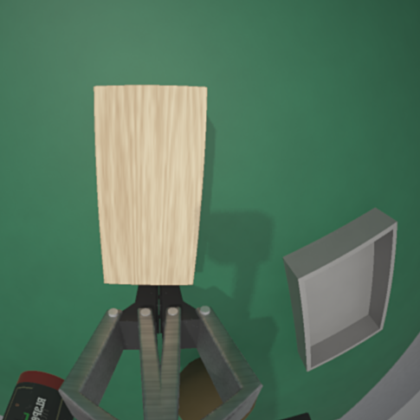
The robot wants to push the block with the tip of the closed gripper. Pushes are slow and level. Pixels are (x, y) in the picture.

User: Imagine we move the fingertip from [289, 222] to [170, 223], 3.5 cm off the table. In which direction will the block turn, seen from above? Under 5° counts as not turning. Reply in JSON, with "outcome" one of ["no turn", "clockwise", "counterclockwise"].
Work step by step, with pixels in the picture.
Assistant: In the picture, it goes mostly left.
The center of mass is at [150, 182]. Projected to the push's height, it's at [149, 194].
The push's line passes below the center of mass.
Pushing left, below the center of mass, turns it clockwise.
Answer: {"outcome": "clockwise"}
